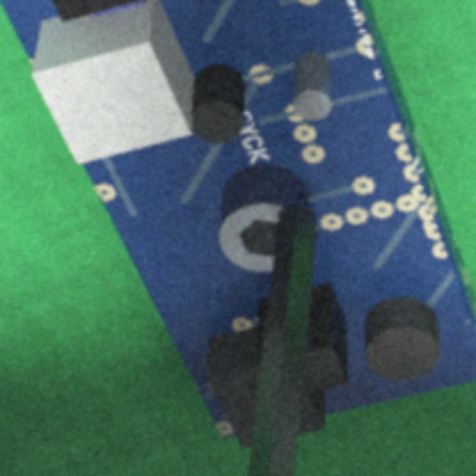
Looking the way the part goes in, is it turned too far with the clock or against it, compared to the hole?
With it
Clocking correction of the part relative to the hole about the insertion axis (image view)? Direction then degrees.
CCW 18 deg
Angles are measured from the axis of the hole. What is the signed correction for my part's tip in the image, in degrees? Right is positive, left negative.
-4°
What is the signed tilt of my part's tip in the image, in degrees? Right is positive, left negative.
4°
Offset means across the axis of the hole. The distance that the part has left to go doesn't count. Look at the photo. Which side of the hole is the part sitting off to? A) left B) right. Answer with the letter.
B
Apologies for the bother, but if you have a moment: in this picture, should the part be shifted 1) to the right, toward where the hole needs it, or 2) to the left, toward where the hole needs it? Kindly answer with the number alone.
2
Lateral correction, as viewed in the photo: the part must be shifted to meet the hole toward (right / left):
Left
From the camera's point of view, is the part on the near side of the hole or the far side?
The near side.
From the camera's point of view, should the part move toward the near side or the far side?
Toward the far side.
